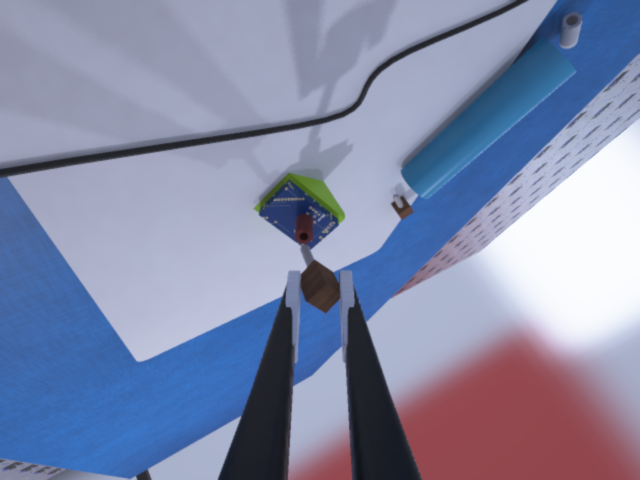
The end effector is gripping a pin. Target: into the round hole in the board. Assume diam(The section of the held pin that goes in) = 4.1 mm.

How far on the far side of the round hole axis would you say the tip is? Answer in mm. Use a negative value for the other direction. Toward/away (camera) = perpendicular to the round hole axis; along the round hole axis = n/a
+3.6
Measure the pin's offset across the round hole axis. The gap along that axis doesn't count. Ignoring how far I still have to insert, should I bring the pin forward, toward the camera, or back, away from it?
I should bring it forward.
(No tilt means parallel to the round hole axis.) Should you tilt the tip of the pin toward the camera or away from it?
toward
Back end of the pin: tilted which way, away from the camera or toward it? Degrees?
Toward the camera, 9°
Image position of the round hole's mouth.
[303, 236]
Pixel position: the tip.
[303, 246]
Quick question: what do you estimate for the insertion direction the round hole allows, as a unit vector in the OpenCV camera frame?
[0.00, -0.58, 0.81]
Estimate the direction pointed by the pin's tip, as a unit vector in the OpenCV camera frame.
[-0.23, -0.45, 0.86]
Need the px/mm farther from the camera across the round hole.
1.8
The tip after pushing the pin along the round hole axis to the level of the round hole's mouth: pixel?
[303, 243]
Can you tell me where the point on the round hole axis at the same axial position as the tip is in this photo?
[303, 239]
